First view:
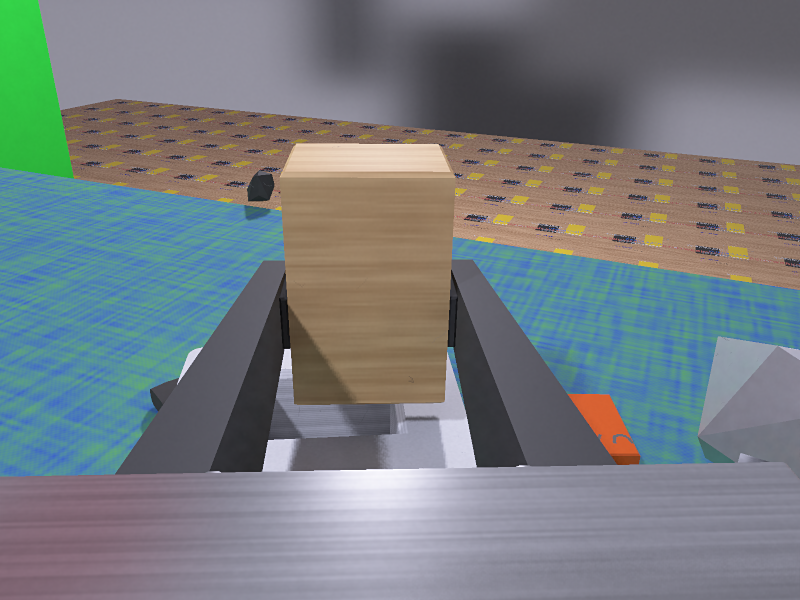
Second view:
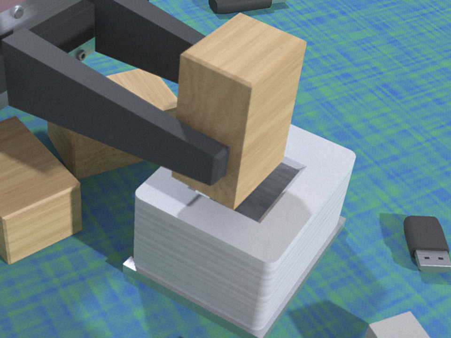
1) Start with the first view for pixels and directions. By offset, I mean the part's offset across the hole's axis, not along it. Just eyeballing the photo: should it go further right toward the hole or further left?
It should go further left.

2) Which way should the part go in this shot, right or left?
It should go left.

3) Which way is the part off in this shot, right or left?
It's off to the right.

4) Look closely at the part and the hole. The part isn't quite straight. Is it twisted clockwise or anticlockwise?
clockwise

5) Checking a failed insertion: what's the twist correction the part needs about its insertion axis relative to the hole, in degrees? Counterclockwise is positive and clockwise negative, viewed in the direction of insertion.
3°

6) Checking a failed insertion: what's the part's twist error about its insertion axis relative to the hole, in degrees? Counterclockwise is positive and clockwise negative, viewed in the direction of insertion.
-3°

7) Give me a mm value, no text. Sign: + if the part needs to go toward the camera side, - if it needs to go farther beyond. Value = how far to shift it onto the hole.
-4

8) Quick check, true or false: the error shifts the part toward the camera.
True
